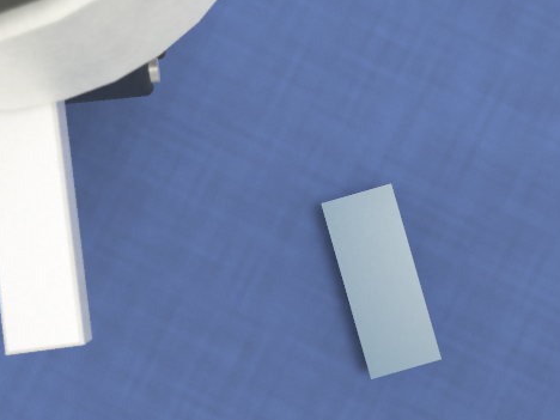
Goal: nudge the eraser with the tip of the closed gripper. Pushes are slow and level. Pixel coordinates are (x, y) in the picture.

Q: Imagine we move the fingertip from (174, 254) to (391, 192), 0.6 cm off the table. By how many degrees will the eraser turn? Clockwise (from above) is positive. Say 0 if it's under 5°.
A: 51
